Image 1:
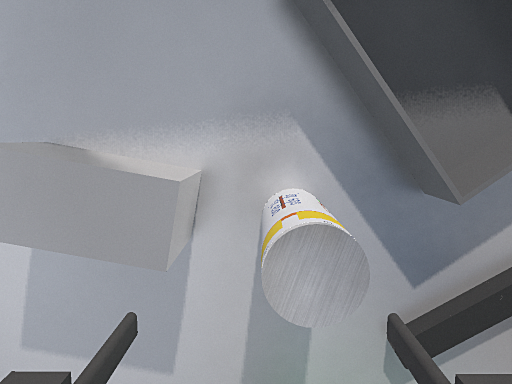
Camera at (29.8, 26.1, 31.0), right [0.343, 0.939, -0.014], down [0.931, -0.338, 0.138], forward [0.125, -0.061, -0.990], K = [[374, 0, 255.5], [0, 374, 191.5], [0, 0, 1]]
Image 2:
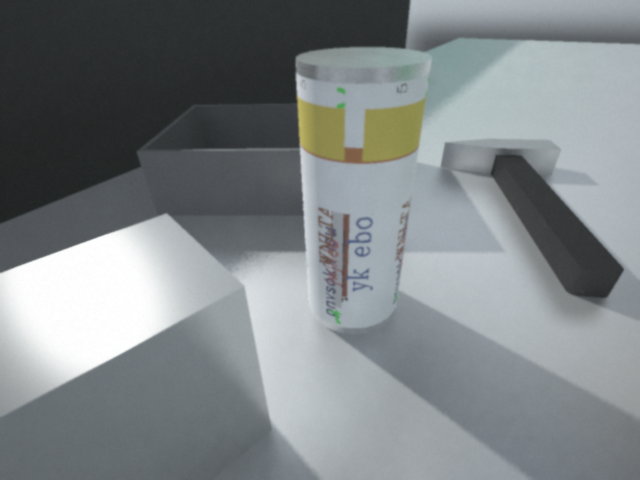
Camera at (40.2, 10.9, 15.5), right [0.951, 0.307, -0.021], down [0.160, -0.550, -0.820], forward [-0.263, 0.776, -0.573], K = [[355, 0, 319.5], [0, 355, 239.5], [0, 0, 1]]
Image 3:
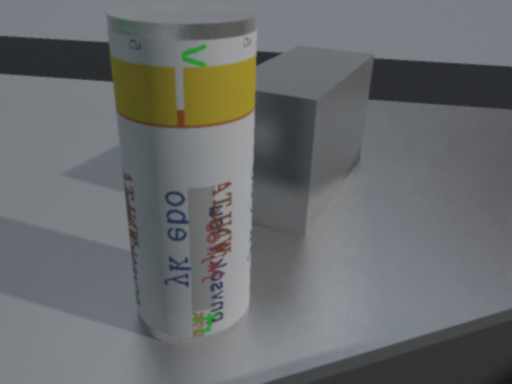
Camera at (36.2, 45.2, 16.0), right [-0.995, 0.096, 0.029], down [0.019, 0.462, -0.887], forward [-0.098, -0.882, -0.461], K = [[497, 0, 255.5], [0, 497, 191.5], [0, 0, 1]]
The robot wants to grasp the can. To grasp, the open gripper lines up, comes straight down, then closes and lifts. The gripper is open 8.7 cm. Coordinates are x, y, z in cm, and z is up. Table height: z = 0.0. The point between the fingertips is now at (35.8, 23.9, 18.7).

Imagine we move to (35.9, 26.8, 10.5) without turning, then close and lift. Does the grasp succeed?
Yes

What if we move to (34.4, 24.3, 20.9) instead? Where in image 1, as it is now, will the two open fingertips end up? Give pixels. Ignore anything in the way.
(104, 314) and (408, 315)

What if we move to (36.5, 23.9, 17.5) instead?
(154, 324) and (381, 325)

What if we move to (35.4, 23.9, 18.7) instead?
(133, 313) and (383, 314)

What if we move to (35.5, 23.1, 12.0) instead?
(161, 262) and (327, 262)

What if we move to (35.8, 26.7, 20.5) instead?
(202, 323) and (495, 324)

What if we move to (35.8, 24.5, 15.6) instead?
(171, 286) and (374, 286)

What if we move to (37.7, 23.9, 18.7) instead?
(157, 369) and (402, 371)
